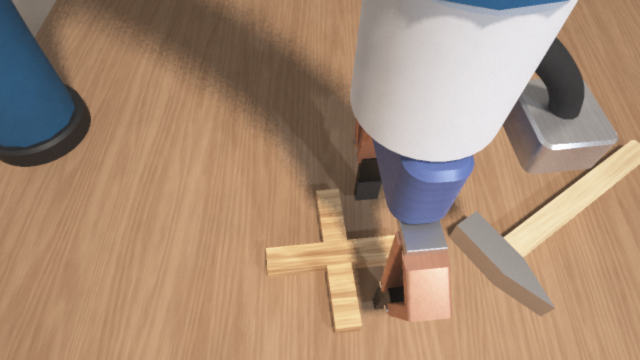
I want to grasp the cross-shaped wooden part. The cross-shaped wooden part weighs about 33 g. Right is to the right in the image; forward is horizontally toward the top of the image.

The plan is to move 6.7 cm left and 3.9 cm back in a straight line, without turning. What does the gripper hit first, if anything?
The cross-shaped wooden part
